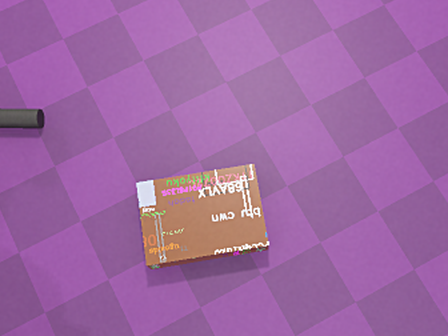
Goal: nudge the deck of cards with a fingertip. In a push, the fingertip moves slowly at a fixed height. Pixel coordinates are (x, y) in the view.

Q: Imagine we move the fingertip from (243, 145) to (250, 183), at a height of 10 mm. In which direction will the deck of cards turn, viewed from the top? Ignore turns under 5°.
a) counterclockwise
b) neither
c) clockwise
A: c
